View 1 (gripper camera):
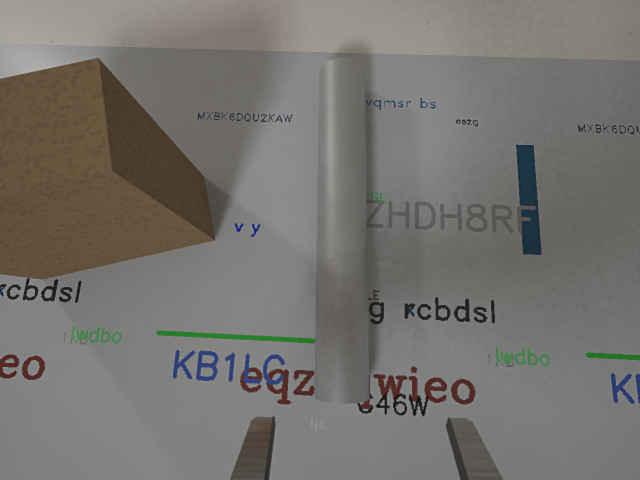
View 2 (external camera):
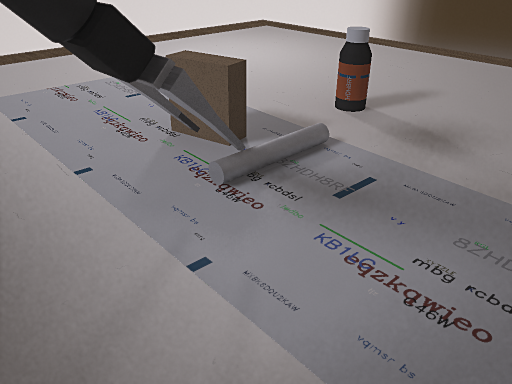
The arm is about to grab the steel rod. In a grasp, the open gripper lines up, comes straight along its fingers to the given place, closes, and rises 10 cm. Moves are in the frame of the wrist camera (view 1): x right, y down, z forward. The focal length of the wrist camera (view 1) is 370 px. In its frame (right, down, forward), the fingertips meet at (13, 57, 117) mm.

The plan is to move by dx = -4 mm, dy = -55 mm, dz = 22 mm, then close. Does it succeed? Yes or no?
No

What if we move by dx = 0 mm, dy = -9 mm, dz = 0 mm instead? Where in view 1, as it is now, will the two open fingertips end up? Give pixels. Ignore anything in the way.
(275, 392) and (446, 393)

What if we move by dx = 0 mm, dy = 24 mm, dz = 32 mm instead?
(284, 441) and (419, 442)

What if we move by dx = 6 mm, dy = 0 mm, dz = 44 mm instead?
(301, 370) and (425, 371)
